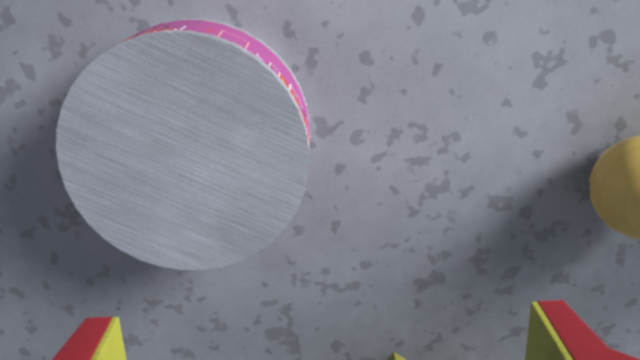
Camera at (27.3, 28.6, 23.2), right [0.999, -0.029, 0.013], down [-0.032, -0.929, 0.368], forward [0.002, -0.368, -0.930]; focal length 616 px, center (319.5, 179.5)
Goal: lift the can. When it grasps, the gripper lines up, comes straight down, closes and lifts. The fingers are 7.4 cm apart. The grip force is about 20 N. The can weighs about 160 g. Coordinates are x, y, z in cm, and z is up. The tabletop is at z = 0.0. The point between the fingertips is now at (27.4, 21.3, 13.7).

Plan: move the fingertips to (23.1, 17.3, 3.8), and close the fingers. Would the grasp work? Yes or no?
No
